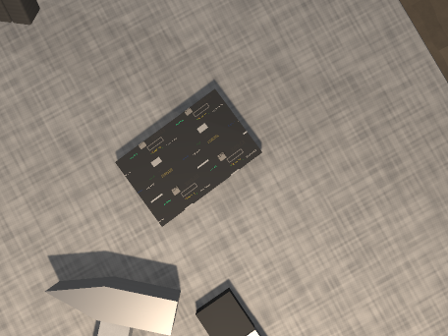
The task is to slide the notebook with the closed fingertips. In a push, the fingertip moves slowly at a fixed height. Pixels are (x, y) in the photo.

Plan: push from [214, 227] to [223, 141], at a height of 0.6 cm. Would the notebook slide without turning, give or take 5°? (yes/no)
no
